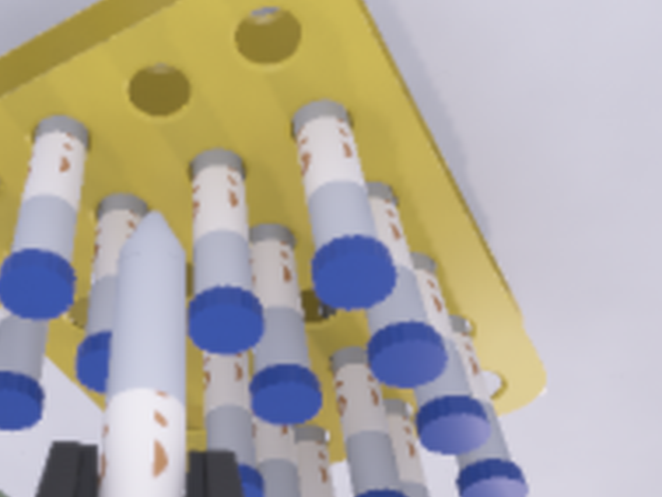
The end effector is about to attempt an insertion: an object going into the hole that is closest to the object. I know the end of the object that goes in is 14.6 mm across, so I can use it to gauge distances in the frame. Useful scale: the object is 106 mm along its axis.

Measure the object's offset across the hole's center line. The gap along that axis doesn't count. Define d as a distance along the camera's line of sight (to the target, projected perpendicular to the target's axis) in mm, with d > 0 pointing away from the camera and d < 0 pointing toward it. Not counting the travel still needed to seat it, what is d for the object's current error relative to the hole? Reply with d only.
1.8
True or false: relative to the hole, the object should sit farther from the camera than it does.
False
